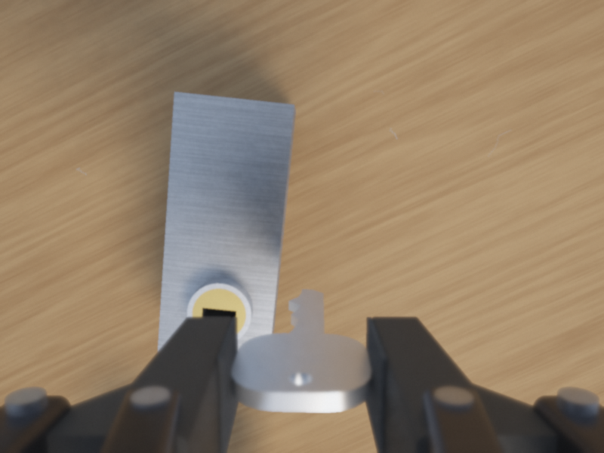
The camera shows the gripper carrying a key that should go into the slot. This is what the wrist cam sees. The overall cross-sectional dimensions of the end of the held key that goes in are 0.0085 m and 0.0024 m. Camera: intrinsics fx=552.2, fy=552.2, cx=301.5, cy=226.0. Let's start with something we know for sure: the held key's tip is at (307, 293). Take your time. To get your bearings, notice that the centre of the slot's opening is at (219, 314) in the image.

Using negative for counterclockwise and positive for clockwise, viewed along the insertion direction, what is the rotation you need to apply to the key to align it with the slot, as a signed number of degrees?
+6°
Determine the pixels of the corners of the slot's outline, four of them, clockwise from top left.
(202, 307), (236, 311), (235, 321), (201, 318)
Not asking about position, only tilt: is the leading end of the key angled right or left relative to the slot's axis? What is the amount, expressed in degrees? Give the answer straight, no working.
Right, 1 degree
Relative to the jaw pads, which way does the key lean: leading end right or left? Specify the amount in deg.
Right, 2 degrees
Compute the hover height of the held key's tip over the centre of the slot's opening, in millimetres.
2.9 mm
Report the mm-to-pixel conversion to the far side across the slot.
3.6
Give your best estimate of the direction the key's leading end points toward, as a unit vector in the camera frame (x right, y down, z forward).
[0.03, -0.20, 0.98]
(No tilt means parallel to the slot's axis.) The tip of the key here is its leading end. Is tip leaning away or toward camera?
toward
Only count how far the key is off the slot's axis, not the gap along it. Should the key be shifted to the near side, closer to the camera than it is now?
No
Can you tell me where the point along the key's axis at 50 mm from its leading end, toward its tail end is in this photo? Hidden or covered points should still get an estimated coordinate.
(300, 387)
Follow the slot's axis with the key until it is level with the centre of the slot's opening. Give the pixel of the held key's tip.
(306, 290)
